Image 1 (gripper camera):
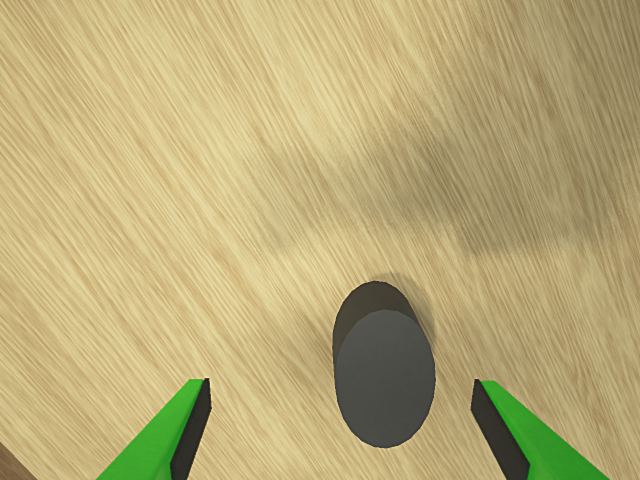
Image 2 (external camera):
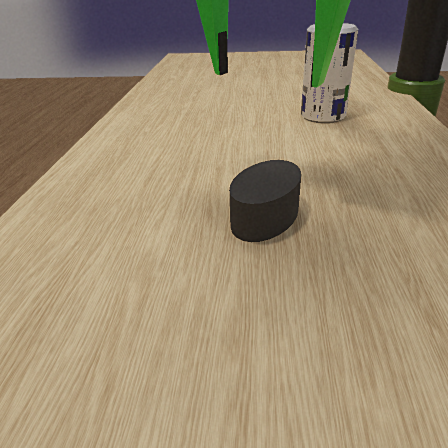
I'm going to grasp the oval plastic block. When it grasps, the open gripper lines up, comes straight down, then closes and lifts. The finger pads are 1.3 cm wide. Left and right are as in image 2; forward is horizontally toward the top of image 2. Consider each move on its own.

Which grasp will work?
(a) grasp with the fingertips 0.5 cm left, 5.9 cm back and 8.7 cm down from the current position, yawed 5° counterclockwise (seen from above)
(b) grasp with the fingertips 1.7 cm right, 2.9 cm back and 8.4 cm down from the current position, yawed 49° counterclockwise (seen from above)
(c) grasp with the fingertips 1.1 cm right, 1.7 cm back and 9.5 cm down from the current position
(a)

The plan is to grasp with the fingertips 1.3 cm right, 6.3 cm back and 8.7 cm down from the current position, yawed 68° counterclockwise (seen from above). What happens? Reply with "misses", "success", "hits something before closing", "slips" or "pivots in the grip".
hits something before closing

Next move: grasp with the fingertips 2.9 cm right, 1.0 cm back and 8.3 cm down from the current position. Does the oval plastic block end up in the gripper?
No.

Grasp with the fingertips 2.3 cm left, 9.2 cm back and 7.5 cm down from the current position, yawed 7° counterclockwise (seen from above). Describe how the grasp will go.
It slips out as the fingers close.

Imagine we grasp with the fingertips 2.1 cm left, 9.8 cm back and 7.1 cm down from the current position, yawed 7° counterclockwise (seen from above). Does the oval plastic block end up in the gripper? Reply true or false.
false

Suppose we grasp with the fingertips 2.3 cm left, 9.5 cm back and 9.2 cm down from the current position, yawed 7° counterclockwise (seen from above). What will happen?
It slips out as the fingers close.
